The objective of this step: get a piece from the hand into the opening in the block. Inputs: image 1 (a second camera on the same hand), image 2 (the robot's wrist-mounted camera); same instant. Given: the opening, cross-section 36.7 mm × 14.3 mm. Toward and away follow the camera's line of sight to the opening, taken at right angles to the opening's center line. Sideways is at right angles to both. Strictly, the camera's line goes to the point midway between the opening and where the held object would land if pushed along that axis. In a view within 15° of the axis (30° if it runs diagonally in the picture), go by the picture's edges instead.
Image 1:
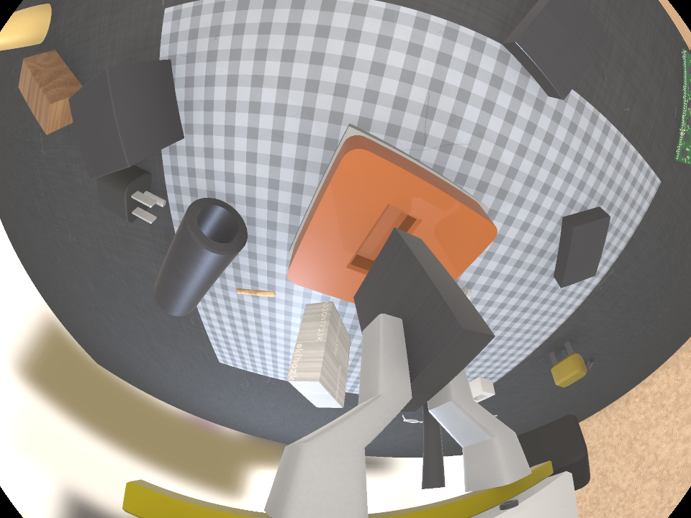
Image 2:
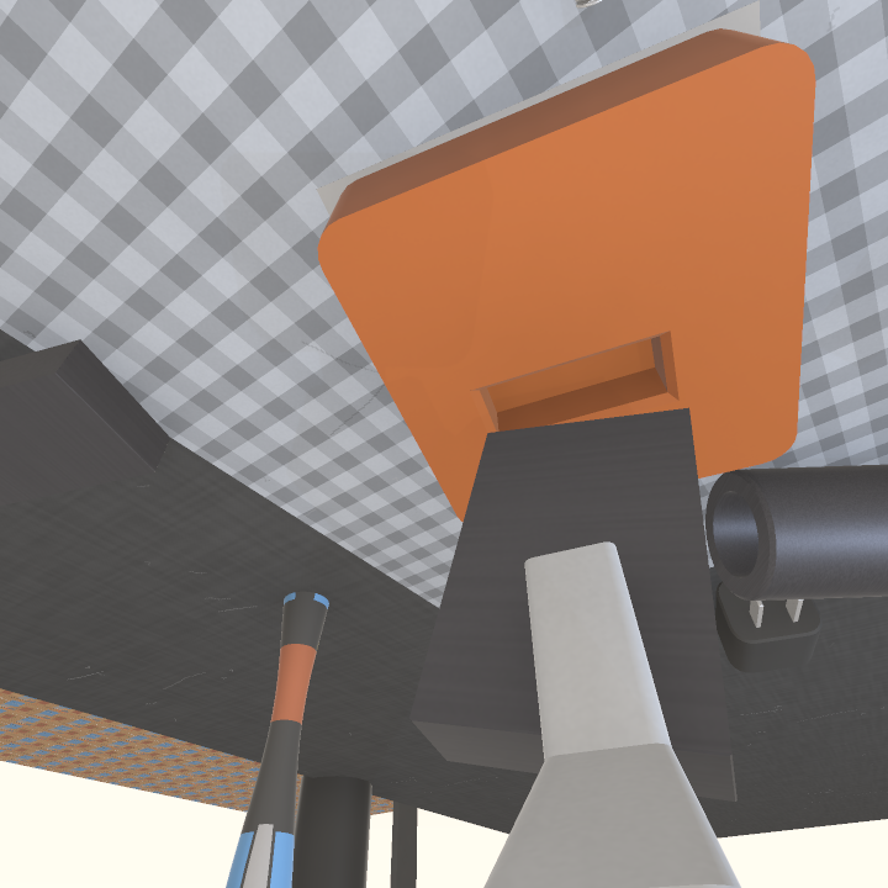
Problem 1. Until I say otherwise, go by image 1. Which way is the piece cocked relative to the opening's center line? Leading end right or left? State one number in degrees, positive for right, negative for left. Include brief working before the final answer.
Leading end at (386, 269)
50 mm back along its center line: (430, 369)
If it were straight, that would be at (401, 387)
The difference has a component of 30.4 px right
At about 3.58 px/mm, that's 30.4 / 3.58 = 8.5 mm
Its back end leans asin(8.5 / 50) = 10° that way, so its leading end points left
=> -10

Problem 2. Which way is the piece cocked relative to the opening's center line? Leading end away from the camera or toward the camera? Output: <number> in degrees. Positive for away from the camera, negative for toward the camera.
9

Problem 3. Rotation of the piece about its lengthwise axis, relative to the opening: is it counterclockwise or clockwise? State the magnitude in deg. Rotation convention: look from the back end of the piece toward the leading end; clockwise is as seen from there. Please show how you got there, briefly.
Across its leading end, its midline runs from (366, 300) to (408, 232)
Matched to the opening, that would run from (366, 300) to (408, 232)
So it's rolled about 0°
=> 0°

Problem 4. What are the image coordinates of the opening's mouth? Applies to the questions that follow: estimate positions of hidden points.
(382, 245)

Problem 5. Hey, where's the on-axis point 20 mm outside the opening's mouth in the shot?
(386, 276)

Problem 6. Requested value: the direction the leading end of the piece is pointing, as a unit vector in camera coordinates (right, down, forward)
[-0.12, -0.50, 0.86]

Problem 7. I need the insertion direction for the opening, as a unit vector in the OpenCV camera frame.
[0.01, -0.66, 0.75]

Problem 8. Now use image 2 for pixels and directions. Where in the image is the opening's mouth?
(574, 395)

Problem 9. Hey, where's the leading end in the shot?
(588, 447)

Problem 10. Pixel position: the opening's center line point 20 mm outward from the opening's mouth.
(593, 462)

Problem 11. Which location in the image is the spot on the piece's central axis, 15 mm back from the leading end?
(583, 508)

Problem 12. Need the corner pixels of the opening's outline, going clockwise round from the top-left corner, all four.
(479, 394), (662, 340), (670, 397), (499, 443)

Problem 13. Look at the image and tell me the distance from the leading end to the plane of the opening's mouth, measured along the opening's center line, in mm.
16.0 mm

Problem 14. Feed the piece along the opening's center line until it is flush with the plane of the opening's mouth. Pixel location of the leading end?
(573, 395)

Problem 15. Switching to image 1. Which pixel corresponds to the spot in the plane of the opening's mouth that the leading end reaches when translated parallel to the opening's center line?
(382, 244)

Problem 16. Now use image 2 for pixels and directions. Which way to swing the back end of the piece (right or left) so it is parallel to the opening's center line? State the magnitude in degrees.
Right, 13°

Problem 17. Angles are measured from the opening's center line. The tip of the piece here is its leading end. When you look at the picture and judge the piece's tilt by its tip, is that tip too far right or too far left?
The tip is too far right.
